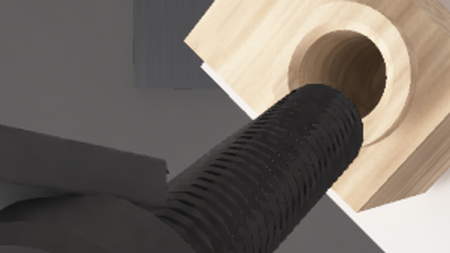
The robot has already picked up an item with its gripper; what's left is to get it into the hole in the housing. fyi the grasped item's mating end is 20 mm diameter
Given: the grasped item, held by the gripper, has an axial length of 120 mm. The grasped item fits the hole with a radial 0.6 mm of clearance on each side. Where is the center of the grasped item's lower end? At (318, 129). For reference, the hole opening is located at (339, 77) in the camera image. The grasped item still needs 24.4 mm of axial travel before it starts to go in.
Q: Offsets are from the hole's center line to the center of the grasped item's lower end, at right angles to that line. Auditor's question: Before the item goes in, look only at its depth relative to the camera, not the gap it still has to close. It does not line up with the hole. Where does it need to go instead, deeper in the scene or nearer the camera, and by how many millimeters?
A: Deeper in the scene, 3 mm

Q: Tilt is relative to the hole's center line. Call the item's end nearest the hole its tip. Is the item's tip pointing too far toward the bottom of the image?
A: No
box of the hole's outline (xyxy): [296, 28, 384, 124]
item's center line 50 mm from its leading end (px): (240, 201)
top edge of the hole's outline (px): (343, 28)
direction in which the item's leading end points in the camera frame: [0.31, -0.43, 0.85]
